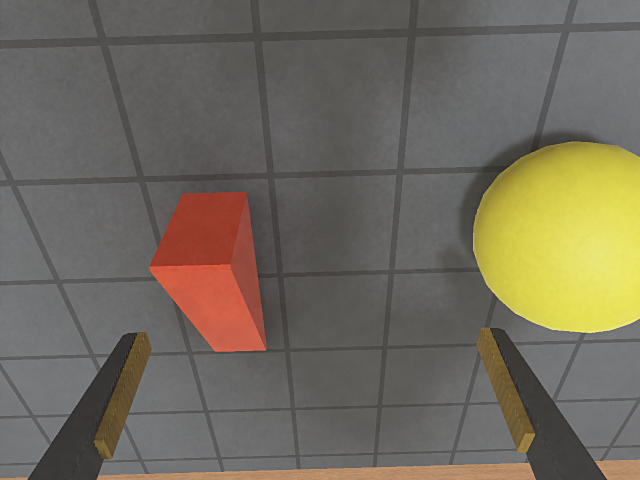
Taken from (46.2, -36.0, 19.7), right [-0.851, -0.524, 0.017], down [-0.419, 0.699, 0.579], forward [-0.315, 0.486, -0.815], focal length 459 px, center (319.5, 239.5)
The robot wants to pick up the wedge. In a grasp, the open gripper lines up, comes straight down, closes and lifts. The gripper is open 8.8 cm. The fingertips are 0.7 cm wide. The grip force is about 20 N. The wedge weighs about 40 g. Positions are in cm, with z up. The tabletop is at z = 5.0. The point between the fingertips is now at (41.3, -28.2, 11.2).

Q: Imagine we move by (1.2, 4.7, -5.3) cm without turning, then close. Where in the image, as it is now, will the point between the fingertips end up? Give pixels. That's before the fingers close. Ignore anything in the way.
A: (228, 298)

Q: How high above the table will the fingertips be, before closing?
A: 0.9 cm

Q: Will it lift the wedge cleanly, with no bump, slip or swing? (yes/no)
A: yes

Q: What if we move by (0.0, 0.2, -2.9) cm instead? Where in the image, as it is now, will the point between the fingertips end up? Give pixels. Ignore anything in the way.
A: (311, 272)

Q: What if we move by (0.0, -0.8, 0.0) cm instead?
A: (330, 319)

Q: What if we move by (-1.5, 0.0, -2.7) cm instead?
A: (352, 291)

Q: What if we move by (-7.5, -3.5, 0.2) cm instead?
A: (610, 364)
